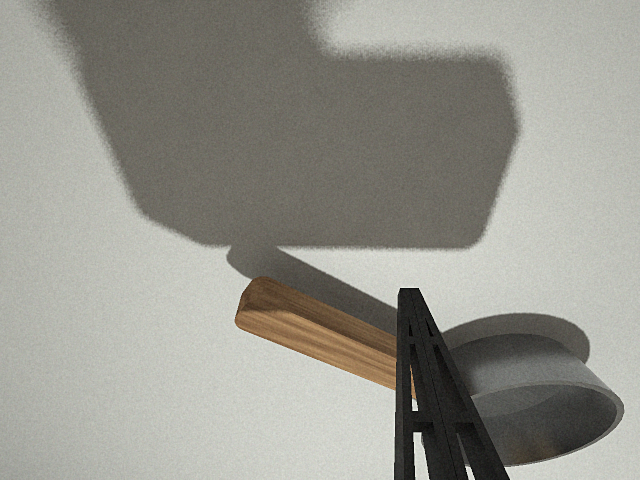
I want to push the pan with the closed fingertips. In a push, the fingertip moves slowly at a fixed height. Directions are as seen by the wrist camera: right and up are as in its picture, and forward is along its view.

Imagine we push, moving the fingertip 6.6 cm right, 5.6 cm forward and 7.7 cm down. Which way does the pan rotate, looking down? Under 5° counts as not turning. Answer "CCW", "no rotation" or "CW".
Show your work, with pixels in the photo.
The push goes from (408, 291) to (493, 405).
In the photo, it goes mostly down.
The center of mass is at (486, 390). Projected to the push's height, it's at (493, 408).
The push's line passes through the center of mass.
Pushing down, through the center of mass, slides it with almost no turn.
Answer: no rotation
